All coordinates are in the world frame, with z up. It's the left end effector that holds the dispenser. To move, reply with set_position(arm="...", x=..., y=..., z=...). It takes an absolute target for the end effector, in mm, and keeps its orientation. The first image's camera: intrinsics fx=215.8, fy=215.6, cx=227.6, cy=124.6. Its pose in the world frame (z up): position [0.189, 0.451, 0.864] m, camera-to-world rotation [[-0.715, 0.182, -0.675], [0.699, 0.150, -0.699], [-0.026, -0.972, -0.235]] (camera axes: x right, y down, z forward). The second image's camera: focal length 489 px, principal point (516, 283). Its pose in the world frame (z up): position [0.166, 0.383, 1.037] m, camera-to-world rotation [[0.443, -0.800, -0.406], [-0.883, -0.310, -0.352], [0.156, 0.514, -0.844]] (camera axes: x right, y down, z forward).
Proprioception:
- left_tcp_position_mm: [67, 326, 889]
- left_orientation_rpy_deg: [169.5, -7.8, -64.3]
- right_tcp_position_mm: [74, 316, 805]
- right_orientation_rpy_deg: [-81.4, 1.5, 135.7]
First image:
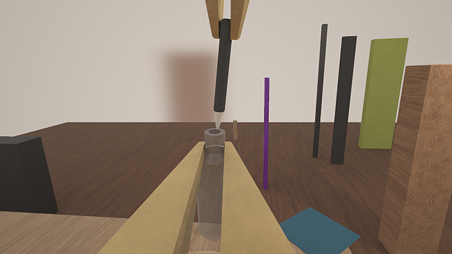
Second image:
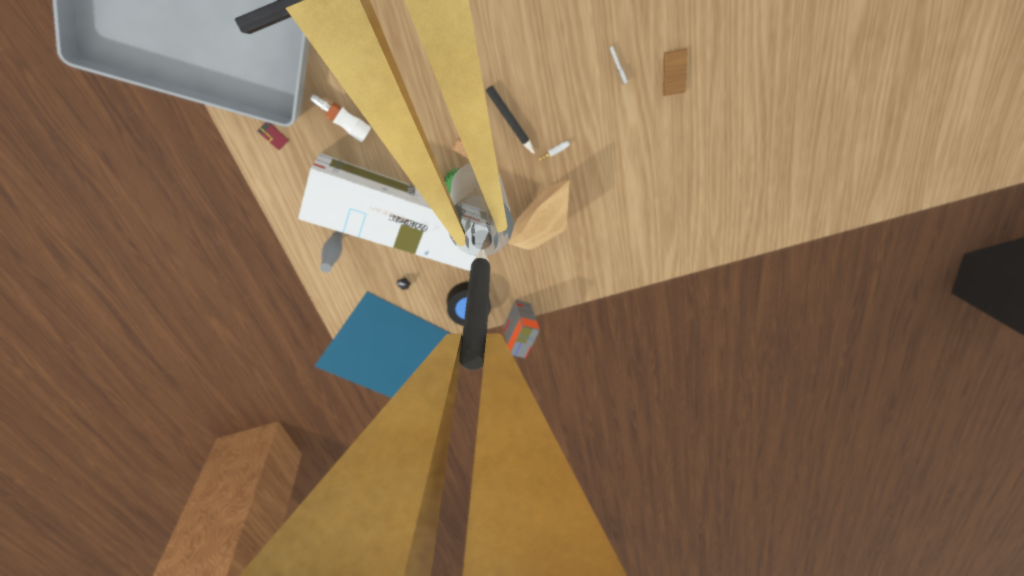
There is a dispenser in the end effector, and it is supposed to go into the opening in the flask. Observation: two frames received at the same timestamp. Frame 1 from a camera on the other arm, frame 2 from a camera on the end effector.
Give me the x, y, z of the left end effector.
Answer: [67, 326, 889]
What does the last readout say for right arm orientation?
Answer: [-81.4, 1.5, 135.7]
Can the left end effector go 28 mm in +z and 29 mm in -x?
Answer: set_position(arm="left", x=38, y=326, z=917)
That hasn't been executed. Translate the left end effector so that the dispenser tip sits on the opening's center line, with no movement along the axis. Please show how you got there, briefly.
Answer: Now at [67, 326, 889]
Move by [5, 2, -1]
x: 67 + 5 = 72
y: 326 + 2 = 328
z: 889 - 1 = 888
Answer: set_position(arm="left", x=72, y=328, z=888)
